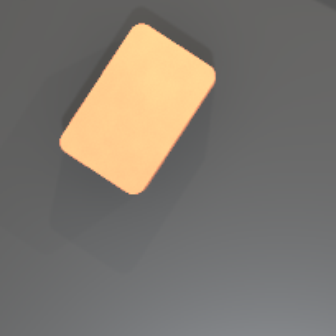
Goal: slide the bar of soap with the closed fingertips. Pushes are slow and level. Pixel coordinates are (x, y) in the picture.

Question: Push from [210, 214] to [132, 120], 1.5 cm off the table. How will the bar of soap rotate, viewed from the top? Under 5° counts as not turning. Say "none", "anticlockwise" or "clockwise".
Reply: clockwise
